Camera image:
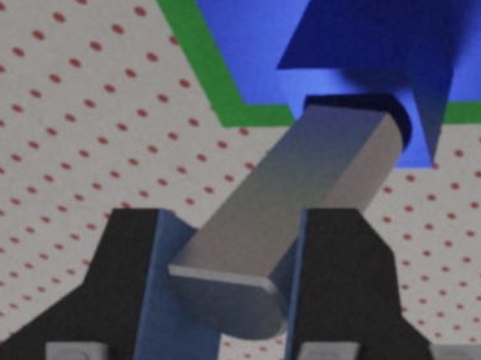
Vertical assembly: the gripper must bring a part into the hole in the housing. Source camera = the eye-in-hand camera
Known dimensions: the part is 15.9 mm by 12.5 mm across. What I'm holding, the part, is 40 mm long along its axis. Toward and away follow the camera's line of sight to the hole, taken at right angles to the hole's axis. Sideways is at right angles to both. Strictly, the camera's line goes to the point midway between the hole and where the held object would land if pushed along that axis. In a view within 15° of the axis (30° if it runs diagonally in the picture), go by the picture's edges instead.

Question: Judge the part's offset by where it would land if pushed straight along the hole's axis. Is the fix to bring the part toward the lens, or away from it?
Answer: Away from the lens, 5 mm.
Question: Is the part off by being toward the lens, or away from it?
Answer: Toward the lens, 5 mm.
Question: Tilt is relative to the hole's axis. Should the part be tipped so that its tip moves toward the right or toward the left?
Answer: Its tip should move toward the left.
